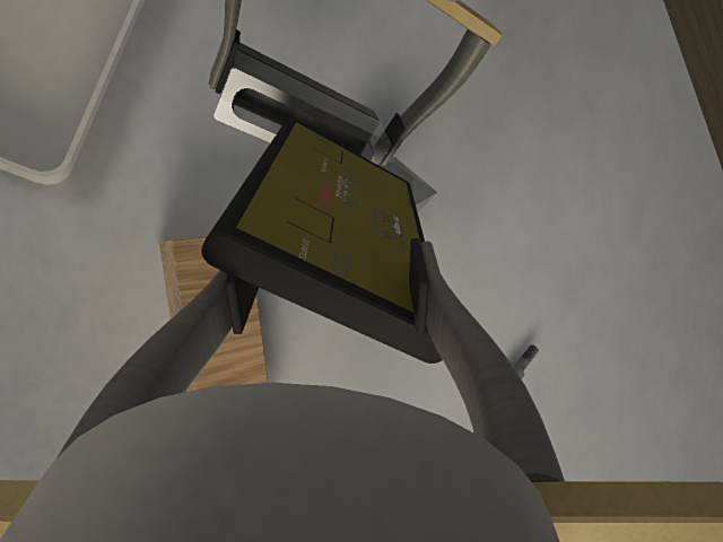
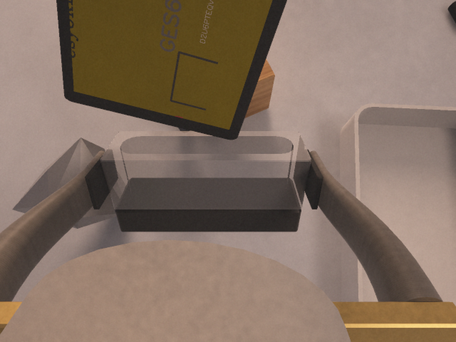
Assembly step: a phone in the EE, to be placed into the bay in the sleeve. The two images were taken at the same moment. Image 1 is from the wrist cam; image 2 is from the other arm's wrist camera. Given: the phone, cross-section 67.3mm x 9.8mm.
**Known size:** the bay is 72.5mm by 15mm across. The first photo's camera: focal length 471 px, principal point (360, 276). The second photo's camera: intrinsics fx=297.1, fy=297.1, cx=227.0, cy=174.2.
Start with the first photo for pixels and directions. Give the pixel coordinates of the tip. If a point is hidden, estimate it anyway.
(348, 159)
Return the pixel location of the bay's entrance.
(307, 131)
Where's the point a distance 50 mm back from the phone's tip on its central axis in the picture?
(344, 197)
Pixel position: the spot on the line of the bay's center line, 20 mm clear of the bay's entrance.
(312, 151)
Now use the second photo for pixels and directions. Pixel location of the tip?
(155, 116)
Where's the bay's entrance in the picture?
(207, 144)
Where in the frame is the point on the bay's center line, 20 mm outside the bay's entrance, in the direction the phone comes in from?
(205, 98)
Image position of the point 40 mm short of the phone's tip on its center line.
(171, 6)
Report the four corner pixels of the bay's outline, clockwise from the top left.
(126, 136), (289, 136), (296, 153), (116, 153)
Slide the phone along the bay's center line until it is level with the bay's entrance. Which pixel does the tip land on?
(160, 145)
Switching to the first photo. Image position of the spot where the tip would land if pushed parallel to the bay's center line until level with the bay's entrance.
(343, 147)
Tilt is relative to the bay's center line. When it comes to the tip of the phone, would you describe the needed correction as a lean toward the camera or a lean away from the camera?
Toward
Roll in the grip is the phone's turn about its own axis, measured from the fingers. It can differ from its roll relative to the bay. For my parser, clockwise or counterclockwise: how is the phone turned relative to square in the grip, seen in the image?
clockwise
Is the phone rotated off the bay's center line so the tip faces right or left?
Right
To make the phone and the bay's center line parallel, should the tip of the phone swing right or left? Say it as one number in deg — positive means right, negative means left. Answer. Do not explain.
-8
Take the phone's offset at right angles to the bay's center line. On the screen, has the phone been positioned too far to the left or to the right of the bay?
It has been positioned too far to the right.
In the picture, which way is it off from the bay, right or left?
right
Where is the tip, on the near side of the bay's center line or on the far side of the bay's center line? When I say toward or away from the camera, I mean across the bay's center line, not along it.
Far side
